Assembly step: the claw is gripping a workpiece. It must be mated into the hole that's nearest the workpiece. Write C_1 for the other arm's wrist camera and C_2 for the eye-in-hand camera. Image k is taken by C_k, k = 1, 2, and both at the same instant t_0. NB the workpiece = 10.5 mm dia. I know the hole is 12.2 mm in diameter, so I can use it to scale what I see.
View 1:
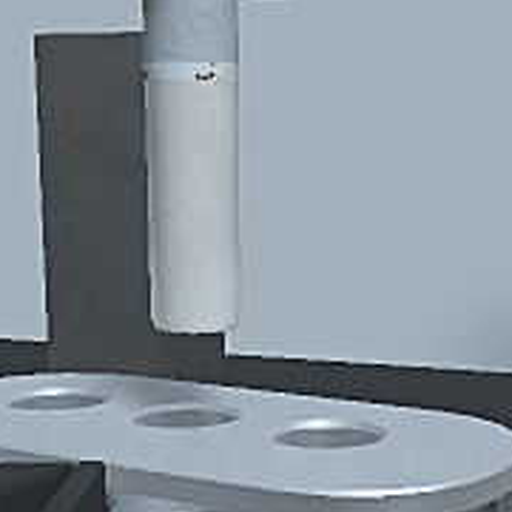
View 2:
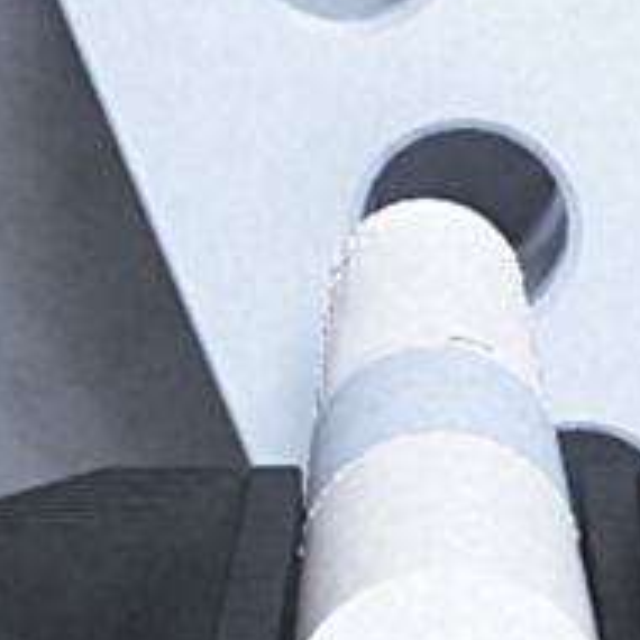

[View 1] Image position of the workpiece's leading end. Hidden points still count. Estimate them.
[196, 325]
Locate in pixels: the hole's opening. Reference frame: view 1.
[184, 414]
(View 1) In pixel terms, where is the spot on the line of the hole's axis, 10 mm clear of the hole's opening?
[182, 332]
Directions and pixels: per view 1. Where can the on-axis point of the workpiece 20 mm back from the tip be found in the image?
[193, 155]
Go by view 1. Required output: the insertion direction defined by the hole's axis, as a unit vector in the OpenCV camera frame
[-0.01, 0.98, 0.19]
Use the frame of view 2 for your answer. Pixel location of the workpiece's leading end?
[424, 291]
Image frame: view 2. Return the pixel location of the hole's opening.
[464, 233]
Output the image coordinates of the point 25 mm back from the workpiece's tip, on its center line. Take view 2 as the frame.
[432, 427]
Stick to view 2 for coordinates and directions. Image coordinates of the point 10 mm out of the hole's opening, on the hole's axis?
[466, 280]
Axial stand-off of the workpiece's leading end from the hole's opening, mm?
11 mm
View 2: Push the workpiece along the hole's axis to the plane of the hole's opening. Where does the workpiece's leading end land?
[426, 241]
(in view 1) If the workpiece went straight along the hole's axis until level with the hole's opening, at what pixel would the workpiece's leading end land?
[198, 411]
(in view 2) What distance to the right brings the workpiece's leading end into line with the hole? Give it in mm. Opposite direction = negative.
2
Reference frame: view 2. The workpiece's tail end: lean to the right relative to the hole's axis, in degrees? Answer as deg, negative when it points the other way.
1
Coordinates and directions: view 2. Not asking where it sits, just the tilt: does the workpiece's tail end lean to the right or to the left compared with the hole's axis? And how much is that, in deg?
right, 1°
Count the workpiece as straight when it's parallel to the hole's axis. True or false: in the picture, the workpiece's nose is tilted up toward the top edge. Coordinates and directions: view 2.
False
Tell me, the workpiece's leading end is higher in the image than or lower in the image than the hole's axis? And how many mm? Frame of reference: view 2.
0 mm
